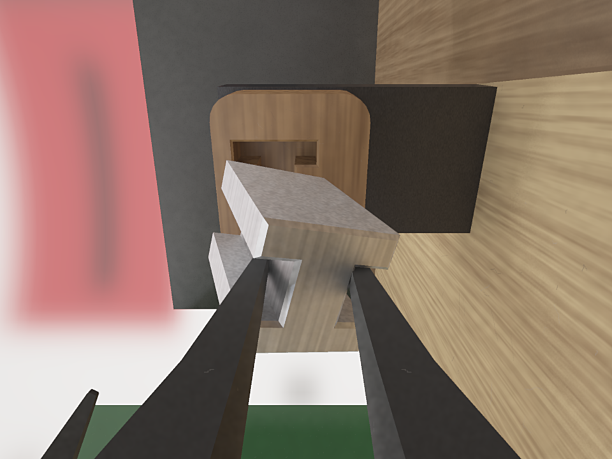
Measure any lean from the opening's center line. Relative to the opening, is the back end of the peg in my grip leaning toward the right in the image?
Yes

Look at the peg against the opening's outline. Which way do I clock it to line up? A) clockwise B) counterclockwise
B

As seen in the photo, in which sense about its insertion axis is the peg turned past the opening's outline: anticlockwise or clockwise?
clockwise

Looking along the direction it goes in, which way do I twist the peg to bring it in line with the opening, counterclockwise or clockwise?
Twist it 15° counterclockwise.

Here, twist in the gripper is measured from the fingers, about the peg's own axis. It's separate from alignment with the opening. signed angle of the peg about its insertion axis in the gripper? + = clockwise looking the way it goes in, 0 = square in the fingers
+15°

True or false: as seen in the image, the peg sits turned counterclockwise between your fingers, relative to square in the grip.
False

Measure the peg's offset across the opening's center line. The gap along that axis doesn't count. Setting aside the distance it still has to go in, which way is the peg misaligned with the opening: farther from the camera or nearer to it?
Farther

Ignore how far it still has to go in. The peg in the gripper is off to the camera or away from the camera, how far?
Away from the camera, 2.3 mm.

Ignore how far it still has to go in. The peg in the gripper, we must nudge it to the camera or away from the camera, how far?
To the camera, 2.3 mm.
